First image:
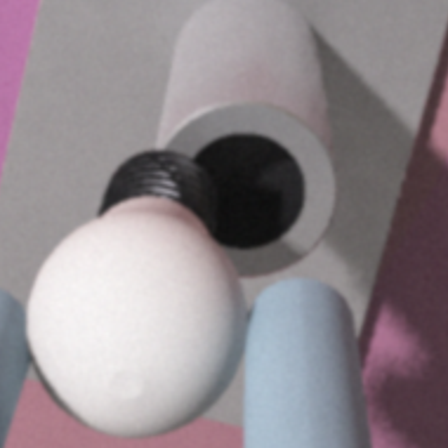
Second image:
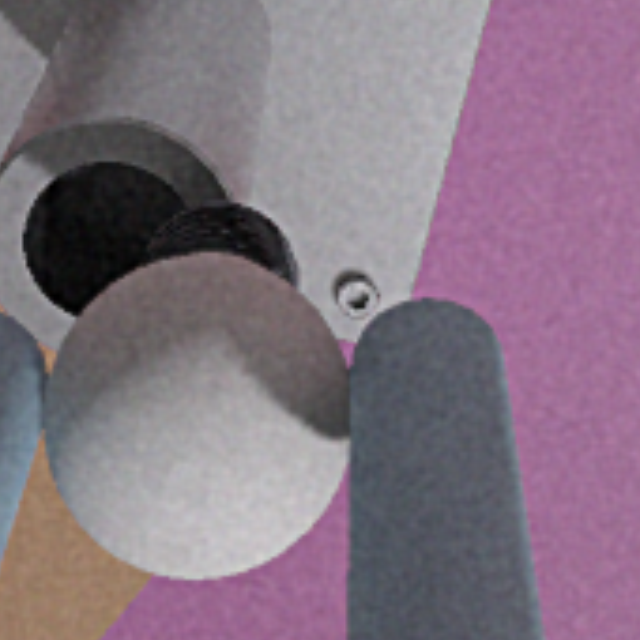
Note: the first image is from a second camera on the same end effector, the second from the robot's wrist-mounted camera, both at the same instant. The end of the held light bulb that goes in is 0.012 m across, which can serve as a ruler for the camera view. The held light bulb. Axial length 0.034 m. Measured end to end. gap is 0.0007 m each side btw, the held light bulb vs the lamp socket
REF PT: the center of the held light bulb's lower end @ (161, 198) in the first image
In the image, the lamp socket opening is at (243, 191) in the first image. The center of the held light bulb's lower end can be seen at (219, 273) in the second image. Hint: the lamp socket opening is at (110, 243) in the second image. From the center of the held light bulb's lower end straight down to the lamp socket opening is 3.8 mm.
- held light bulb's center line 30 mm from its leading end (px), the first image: (131, 355)
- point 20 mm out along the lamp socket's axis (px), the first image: (242, 271)
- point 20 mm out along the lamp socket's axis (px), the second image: (73, 365)
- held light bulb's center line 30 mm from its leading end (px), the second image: (194, 451)
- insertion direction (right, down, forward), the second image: [-0.01, -0.21, 0.98]
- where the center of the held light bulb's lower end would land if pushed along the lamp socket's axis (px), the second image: (223, 252)
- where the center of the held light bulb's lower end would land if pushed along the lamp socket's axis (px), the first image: (163, 185)
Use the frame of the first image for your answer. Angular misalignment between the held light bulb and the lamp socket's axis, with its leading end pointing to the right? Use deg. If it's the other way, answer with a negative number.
1
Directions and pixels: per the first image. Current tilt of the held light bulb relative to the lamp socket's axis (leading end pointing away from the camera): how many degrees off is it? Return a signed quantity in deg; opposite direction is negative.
-4
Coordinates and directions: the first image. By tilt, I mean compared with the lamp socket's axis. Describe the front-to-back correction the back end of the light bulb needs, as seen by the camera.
Leaning toward the camera
